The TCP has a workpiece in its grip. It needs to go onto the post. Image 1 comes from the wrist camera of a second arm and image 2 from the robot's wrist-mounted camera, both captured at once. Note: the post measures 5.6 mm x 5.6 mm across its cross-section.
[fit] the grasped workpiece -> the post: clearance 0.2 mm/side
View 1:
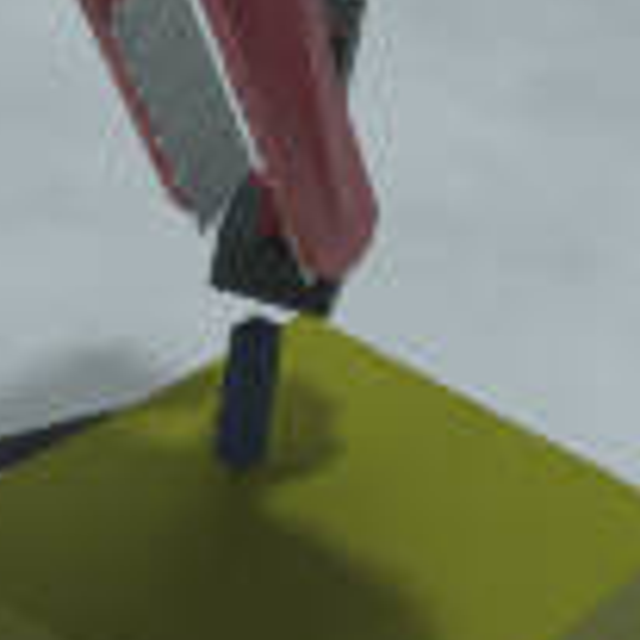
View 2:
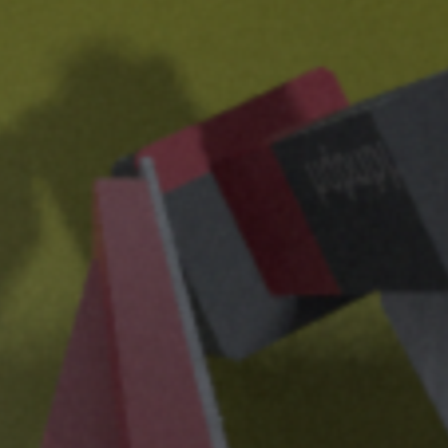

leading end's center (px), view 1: [282, 269]
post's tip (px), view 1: [258, 323]
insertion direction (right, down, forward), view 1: [-0.13, 0.87, 0.47]
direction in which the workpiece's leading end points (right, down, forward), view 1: [-0.15, 0.79, 0.59]
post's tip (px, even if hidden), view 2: [206, 251]
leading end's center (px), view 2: [244, 217]
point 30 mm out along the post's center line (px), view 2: [284, 182]
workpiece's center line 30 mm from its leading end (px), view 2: [400, 186]
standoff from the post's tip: 8.3 mm
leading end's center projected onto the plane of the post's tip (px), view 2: [225, 234]
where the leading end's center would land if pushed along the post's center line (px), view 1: [274, 325]
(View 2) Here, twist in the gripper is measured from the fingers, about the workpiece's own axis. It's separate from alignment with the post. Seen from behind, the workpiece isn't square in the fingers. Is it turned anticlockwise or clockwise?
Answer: anticlockwise
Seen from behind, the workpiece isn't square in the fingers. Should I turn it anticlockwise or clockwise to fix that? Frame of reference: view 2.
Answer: clockwise
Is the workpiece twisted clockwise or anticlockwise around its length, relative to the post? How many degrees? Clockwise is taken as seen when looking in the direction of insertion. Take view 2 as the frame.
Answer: anticlockwise, 25°
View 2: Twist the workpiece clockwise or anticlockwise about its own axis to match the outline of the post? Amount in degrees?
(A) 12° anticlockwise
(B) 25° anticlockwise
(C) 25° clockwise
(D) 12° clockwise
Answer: C
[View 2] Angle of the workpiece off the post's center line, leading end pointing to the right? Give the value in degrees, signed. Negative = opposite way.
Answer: -6
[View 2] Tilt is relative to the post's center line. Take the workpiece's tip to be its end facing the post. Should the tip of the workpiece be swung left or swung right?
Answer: It should be swung right.
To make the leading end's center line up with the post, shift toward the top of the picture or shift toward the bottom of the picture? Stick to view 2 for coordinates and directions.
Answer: down
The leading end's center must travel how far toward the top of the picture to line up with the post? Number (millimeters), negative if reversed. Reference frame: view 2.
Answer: -1.4
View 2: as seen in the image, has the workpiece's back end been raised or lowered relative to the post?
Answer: it's been lowered.
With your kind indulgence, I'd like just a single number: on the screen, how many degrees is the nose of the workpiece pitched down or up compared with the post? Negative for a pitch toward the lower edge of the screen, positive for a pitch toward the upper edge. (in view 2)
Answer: +6°
